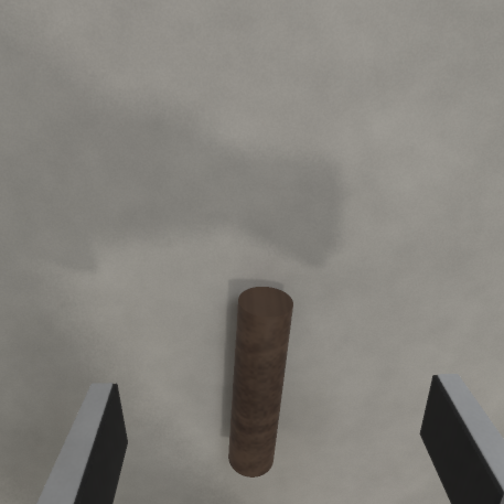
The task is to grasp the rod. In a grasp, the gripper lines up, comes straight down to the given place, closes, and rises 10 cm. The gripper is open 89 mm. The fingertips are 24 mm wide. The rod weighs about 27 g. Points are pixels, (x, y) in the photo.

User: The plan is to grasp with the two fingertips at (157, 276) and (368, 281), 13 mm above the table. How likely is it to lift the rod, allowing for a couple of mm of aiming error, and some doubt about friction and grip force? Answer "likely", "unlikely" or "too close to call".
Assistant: too close to call
